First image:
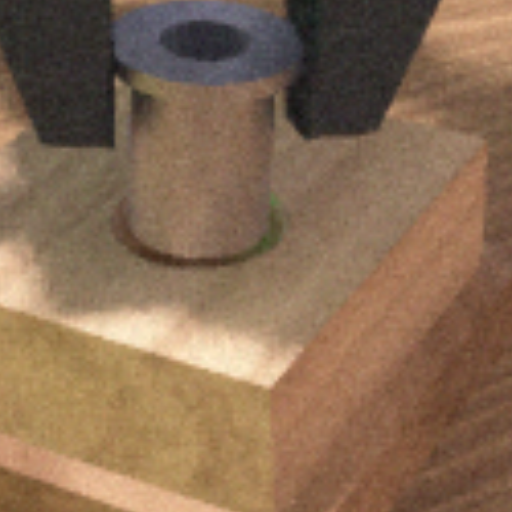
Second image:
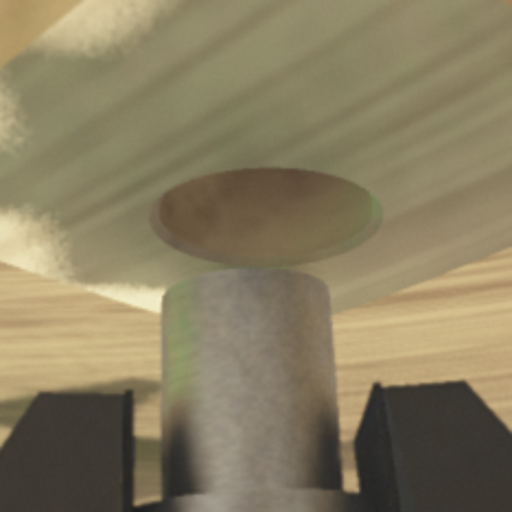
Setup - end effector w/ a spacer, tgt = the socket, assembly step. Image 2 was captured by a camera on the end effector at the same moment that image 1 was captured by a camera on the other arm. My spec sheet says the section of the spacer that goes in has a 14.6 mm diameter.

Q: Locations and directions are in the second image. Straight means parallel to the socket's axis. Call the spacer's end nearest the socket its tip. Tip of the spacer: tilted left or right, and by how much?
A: Left by 3°
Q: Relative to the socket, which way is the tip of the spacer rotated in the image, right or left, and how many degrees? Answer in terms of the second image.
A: Left, 3 degrees
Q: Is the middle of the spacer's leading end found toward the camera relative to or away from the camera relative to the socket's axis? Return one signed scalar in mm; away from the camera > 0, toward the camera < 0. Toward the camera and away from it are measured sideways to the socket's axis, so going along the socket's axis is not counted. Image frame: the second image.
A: 7
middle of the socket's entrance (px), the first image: (199, 220)
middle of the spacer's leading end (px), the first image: (198, 221)
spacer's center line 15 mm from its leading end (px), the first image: (203, 92)
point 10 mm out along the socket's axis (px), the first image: (197, 139)
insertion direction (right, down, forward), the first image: [-0.07, 0.91, 0.42]
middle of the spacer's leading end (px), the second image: (245, 299)
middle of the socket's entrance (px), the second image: (266, 222)
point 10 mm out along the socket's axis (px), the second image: (265, 336)
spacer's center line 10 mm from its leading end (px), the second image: (249, 409)
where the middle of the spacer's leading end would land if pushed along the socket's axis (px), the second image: (246, 255)
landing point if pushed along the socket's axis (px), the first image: (199, 255)
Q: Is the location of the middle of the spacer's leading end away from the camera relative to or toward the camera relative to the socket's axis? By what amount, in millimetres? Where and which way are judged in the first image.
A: 7 mm toward
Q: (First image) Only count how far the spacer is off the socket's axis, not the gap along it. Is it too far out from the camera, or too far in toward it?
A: Too far in toward the camera, 7 mm.
